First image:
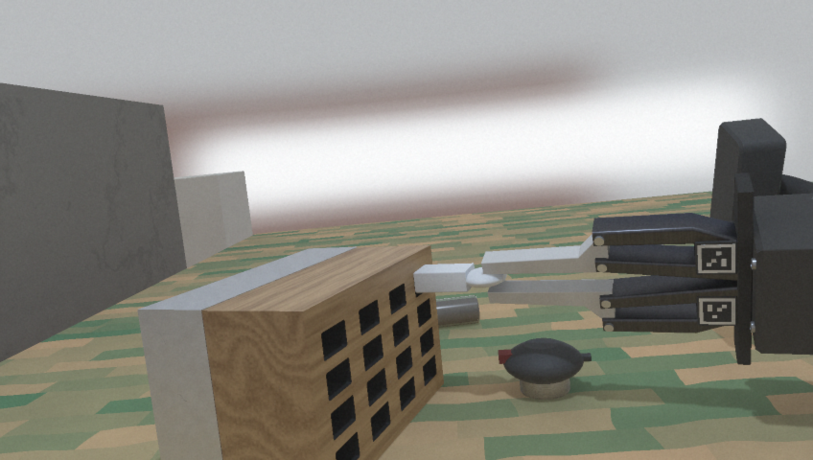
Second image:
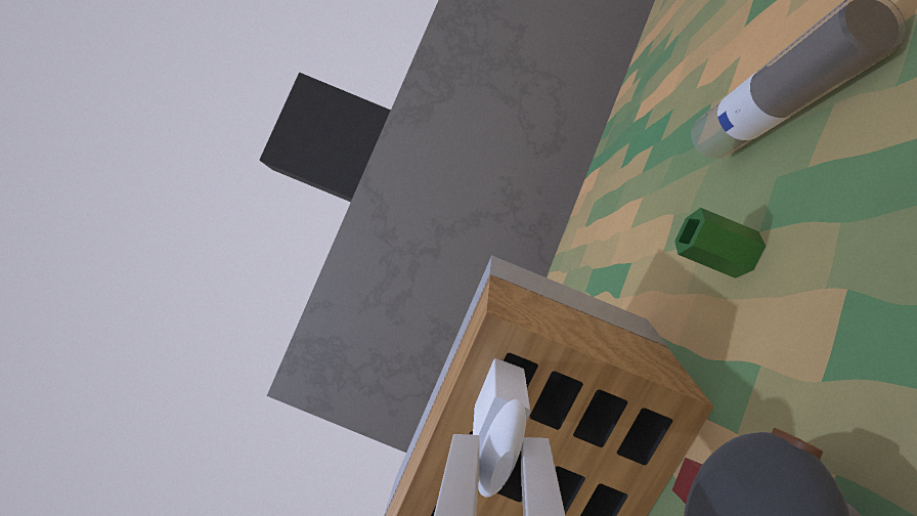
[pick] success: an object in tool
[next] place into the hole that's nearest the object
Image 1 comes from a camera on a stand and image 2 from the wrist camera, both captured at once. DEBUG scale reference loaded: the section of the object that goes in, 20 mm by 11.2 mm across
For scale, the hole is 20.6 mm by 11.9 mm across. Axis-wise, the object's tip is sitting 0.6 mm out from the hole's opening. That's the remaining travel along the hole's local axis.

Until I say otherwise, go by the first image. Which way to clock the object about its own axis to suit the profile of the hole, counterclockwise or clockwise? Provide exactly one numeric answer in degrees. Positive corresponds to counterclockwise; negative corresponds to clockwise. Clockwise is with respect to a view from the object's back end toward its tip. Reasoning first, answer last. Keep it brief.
Across its tip, its midline runs from (418, 269) to (420, 287)
Matched to the hole, that would run from (419, 268) to (420, 287)
So it's rolled about 2° counterclockwise
Answer: -2
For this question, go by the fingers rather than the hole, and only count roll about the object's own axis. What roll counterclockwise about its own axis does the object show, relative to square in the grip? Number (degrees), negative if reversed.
-21
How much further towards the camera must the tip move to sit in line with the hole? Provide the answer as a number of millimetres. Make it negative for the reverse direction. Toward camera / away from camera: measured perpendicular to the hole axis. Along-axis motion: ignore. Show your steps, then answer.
The first image: tip at (419, 278), hole at (421, 283)
The second image: tip at (499, 387), hole at (511, 382)
Let g be the gap along the axis, d the offset away from the first image's camera, and s the offset downward in the first image
s ≈ -2.6 mm
In the first image it looks -0.8 mm out along the axis: 0.93 g + 0.37 d = -0.8
In the second image it looks 1.5 mm out along the axis: 0.47 g - 0.7 d + 0.54 s = 1.5
Solving: g = 0.6 mm, d = -3.7 mm
Answer: -3.7
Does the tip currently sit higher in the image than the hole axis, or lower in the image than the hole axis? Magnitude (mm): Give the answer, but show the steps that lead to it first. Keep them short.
Tip at (419, 278), hole at (421, 283)
Gap along the axis ≈ 0.6 mm
Pushed straight in, it lands at (418, 278)
Its miss has a component of 4.8 px up in the image
Scale that way ≈ 1.81 px/mm
Offset = 4.8 / 1.81 = 2.7 mm
Answer: 2.7 mm higher
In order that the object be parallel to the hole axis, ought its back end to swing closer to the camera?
Yes
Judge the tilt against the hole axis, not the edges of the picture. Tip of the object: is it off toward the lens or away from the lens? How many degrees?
Toward the lens, 3°
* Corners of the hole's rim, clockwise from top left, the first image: (413, 276), (426, 268), (428, 289), (415, 298)
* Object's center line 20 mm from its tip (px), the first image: (454, 277)
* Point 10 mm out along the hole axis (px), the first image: (438, 283)
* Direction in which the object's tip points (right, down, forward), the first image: [-0.94, 0.04, 0.34]
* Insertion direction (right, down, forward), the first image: [-0.92, 0.04, 0.38]
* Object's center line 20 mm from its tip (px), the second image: (500, 416)
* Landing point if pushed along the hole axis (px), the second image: (499, 386)
